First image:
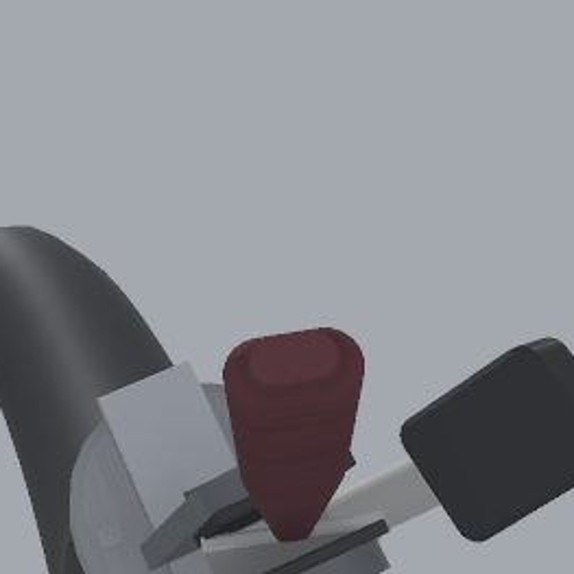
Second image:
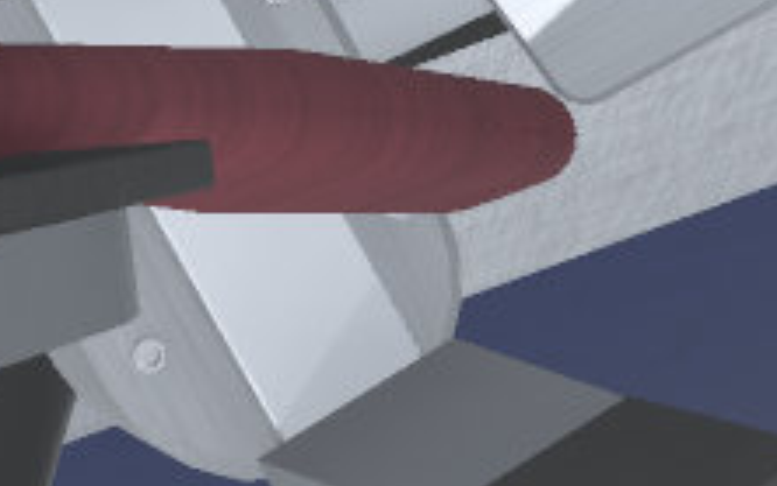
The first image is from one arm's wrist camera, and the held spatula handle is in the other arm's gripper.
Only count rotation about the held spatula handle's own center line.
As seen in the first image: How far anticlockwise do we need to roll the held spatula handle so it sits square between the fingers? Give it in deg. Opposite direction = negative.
16
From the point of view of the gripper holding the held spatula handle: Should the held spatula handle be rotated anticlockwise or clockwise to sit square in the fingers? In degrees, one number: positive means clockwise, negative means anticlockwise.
16
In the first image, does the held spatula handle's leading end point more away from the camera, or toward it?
Toward
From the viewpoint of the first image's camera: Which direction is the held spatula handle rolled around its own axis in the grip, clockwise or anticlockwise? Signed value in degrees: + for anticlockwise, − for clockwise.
-16
